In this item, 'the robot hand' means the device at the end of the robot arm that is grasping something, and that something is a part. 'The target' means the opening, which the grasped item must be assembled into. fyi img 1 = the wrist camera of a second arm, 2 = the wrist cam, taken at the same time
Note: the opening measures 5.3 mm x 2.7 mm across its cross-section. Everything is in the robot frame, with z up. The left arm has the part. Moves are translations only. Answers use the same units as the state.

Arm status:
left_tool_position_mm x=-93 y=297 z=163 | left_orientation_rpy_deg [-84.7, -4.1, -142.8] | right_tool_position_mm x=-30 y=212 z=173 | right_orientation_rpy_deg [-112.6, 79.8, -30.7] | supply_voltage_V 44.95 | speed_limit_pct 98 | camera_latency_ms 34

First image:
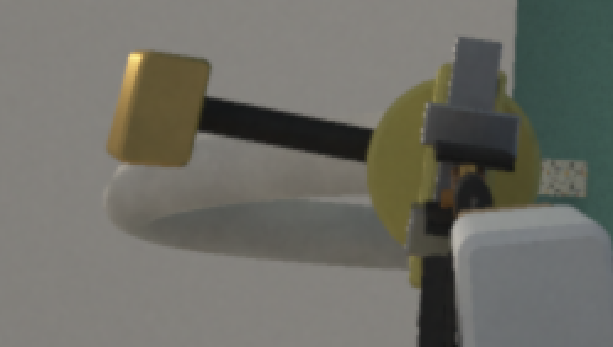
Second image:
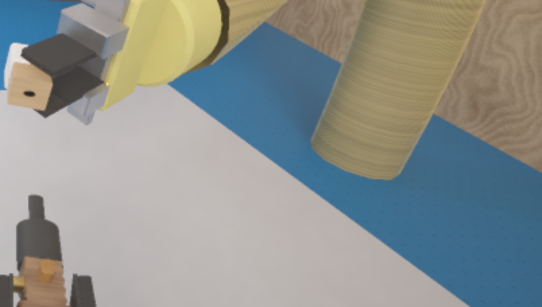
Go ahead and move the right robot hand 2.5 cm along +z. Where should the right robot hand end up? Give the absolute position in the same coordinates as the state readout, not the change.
x=-30 y=212 z=198
